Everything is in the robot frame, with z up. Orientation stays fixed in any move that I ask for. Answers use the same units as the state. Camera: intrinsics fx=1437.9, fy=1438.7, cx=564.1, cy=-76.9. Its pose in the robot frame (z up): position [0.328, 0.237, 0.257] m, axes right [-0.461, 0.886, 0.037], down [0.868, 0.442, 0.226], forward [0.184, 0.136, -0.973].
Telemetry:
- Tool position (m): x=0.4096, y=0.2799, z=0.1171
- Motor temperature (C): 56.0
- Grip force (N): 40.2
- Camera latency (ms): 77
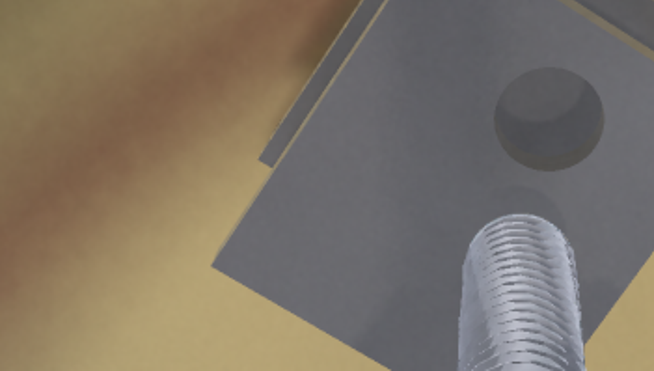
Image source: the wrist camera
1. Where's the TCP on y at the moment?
0.2799

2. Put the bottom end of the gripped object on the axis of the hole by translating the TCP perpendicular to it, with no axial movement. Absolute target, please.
x=0.3951, y=0.2777, z=0.1171

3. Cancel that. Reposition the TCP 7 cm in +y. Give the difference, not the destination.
x=0.0000, y=0.0700, z=0.0000
